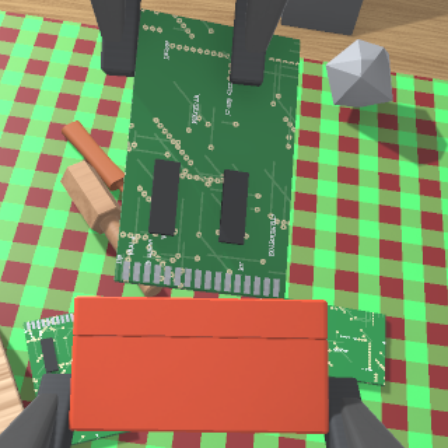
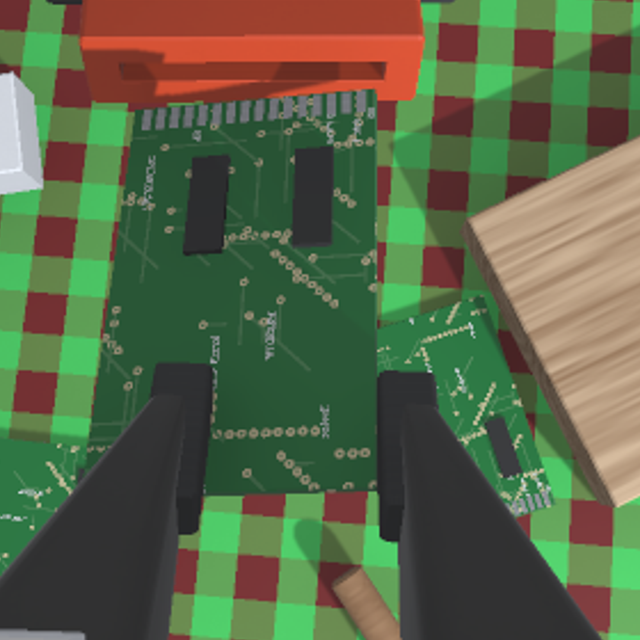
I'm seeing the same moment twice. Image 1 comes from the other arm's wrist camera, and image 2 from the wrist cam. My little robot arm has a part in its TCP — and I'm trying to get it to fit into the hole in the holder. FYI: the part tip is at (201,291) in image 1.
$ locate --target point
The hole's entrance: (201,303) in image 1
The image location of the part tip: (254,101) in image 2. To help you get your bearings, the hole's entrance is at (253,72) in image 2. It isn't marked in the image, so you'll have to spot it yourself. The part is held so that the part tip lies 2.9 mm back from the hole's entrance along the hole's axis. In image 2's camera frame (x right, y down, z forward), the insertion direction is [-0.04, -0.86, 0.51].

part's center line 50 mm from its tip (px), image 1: (219,53)
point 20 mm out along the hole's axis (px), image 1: (202,202)
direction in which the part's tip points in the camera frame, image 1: [-0.08, 0.99, -0.14]
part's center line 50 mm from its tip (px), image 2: (230,443)
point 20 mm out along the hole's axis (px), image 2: (254,192)
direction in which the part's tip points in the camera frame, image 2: [0.03, -0.86, 0.52]
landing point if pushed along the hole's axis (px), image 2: (254,85)
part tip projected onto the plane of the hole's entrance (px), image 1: (200,305)
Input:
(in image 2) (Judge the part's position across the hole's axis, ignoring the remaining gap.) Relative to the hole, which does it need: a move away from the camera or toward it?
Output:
toward
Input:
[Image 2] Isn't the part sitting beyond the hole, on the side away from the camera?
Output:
Yes
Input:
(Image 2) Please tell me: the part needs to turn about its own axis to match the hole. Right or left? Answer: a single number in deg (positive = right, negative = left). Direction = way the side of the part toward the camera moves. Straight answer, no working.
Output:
12
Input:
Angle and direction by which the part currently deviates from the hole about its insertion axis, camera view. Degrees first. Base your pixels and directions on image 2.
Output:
12° counterclockwise
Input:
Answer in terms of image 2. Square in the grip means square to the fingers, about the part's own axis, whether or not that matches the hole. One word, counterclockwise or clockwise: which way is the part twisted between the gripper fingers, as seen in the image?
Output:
counterclockwise
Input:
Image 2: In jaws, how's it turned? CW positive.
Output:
-12°
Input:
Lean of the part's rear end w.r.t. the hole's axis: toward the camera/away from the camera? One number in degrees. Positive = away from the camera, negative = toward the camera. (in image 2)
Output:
0
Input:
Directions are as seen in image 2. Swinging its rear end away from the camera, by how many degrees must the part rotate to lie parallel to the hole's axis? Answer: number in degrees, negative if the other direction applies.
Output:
0
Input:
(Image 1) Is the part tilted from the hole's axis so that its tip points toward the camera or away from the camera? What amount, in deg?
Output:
0 deg
